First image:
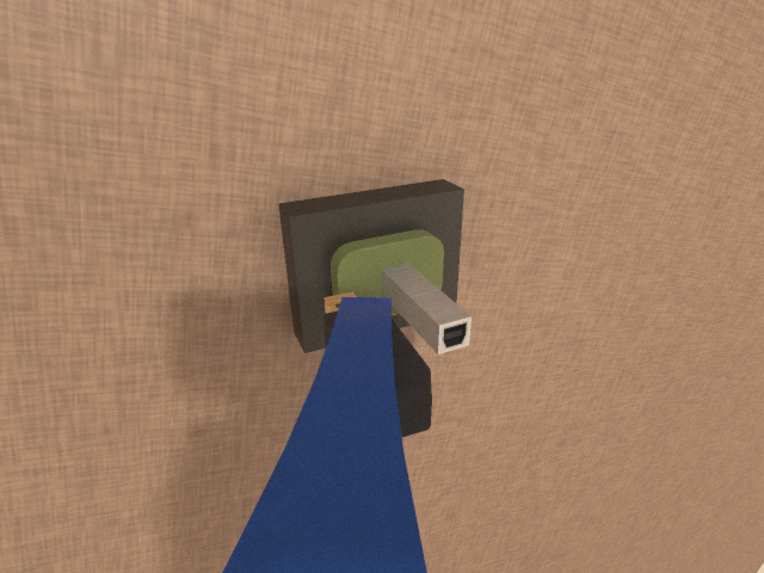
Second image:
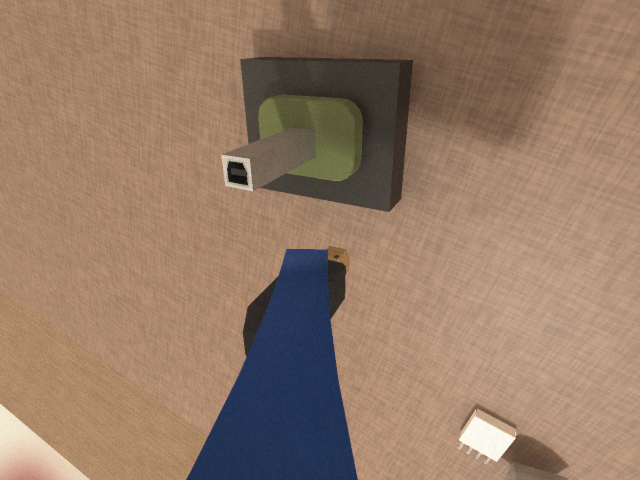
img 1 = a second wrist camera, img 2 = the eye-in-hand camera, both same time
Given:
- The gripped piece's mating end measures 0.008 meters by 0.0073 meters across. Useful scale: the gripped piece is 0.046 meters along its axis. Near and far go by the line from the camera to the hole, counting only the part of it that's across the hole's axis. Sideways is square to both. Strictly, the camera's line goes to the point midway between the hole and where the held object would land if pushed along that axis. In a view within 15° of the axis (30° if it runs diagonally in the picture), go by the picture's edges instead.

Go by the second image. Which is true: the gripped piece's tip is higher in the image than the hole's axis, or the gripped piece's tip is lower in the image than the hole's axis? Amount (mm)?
41.2 mm lower

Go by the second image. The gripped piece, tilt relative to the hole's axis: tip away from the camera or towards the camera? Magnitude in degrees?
2.7° away

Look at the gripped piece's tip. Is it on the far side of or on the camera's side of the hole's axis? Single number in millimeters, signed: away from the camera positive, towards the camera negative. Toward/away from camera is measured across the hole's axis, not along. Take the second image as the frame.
-16.3

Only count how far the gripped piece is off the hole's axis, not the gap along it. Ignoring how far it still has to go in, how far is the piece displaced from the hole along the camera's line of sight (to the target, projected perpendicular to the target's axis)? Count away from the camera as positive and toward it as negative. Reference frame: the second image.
-16.3 mm
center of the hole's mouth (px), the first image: [454, 335]
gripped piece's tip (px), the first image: [339, 306]
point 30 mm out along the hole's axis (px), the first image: [514, 392]
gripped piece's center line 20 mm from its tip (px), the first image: [363, 346]
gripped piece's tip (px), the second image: [337, 257]
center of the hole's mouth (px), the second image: [237, 172]
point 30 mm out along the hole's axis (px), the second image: [169, 204]
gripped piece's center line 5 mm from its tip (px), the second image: [331, 264]
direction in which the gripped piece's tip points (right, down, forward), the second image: [0.41, -0.43, 0.80]
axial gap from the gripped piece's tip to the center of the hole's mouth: 1.7 mm
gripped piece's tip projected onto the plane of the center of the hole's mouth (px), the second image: [340, 254]
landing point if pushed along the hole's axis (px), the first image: [337, 303]

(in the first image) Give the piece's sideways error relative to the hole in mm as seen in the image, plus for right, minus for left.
-18.9 mm

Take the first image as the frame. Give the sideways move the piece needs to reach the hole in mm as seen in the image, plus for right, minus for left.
+18.9 mm

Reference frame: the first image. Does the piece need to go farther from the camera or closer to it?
Farther from the camera, by 40.0 mm.

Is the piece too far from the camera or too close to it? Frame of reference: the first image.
Too close to the camera, by 40.0 mm.
